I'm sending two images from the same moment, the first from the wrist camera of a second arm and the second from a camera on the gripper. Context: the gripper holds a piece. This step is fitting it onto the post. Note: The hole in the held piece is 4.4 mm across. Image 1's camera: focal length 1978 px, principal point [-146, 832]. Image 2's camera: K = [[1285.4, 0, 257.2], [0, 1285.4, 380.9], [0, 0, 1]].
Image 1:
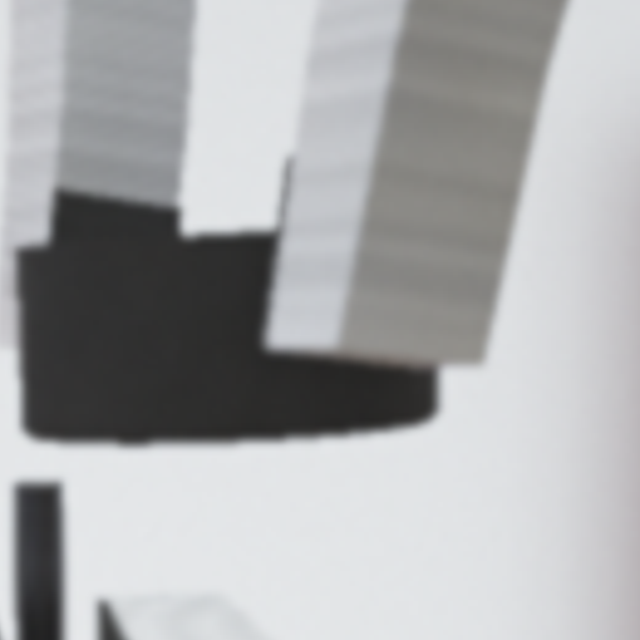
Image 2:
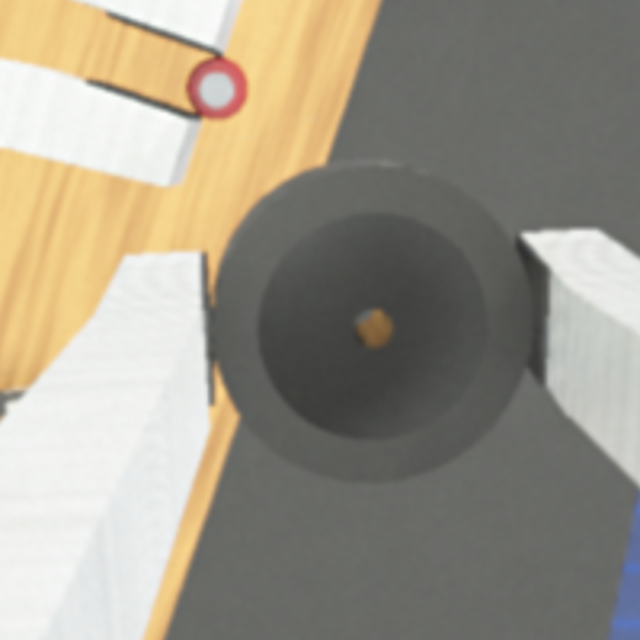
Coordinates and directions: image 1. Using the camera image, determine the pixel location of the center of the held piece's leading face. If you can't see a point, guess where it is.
[226, 428]
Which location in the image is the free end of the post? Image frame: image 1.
[38, 482]
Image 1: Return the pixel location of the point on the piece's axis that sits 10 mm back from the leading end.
[225, 312]
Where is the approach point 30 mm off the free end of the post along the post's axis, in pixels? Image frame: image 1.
[33, 66]
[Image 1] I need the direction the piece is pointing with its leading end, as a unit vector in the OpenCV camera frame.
[0.05, 0.96, 0.26]
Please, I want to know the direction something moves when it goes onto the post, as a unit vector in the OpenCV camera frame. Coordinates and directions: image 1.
[0.04, 0.96, 0.26]
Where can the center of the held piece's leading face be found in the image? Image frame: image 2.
[357, 306]
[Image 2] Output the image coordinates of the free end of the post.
[216, 90]
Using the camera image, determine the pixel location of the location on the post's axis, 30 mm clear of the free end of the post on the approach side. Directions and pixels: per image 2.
[216, 92]
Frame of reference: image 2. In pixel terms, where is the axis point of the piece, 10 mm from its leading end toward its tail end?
[366, 319]
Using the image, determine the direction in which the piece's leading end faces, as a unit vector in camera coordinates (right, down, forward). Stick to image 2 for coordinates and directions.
[-0.03, -0.21, 0.98]
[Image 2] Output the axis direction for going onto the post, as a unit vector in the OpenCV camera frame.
[-0.03, -0.23, 0.97]
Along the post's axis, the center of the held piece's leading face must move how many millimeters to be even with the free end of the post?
1.8 mm
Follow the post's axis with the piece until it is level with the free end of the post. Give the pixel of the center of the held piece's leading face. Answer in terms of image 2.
[355, 303]
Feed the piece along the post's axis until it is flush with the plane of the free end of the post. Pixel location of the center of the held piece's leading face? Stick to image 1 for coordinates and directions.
[225, 448]
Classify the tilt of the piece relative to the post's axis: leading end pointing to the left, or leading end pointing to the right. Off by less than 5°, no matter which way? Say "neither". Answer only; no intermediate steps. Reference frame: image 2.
neither
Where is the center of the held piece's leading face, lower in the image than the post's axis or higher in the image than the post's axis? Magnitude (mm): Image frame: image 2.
26.6 mm lower
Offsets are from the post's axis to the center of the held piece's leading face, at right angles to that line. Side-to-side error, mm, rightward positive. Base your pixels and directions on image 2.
17.5 mm
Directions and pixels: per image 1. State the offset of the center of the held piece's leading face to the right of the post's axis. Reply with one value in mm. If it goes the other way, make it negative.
15.3
